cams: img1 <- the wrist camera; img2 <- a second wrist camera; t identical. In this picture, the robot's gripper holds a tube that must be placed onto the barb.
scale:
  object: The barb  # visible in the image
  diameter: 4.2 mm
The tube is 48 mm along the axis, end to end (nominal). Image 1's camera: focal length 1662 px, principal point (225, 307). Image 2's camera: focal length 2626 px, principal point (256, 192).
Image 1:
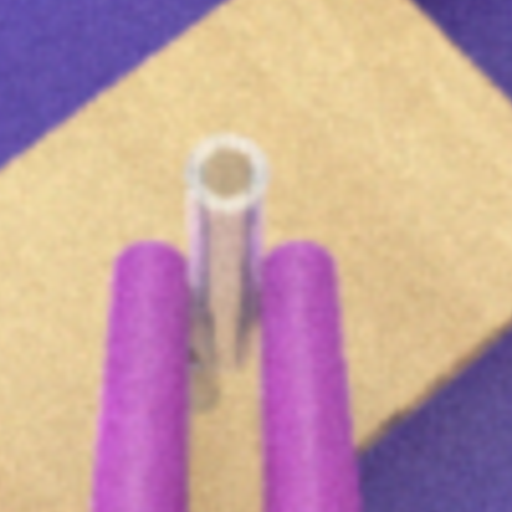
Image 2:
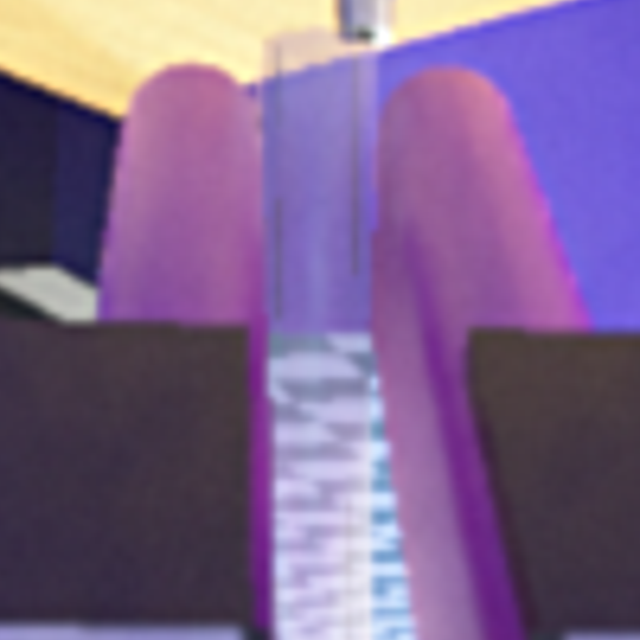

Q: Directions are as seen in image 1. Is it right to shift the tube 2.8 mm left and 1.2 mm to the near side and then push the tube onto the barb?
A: Yes. It's already straight, so go ahead.
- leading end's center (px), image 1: (224, 344)
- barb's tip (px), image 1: (199, 355)
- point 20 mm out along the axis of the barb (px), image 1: (196, 297)
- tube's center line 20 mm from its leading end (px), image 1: (225, 285)
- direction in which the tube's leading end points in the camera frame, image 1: [0.00, 0.31, 0.95]
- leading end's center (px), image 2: (317, 45)
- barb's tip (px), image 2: (363, 36)
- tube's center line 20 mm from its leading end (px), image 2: (313, 366)
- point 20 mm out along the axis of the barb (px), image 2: (363, 359)
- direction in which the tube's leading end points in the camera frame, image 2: [0.02, -0.95, 0.31]
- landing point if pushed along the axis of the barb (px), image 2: (317, 42)
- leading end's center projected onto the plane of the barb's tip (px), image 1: (224, 345)
